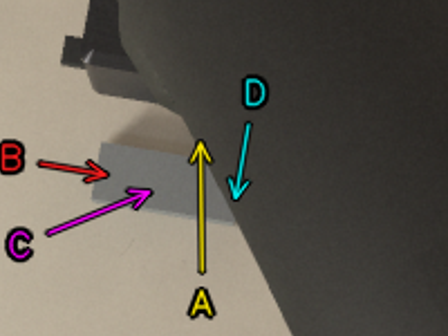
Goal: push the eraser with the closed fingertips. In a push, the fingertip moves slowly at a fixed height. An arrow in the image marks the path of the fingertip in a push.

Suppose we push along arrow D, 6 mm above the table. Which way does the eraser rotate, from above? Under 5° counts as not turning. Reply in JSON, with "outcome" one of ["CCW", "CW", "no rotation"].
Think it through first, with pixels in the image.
The push goes from (248, 124) to (235, 198).
In the image, it goes mostly down.
The center of mass is at (168, 184).
The push's line passes right of the center of mass.
Pushing down, right of the center of mass, turns it clockwise.
Answer: {"outcome": "CW"}
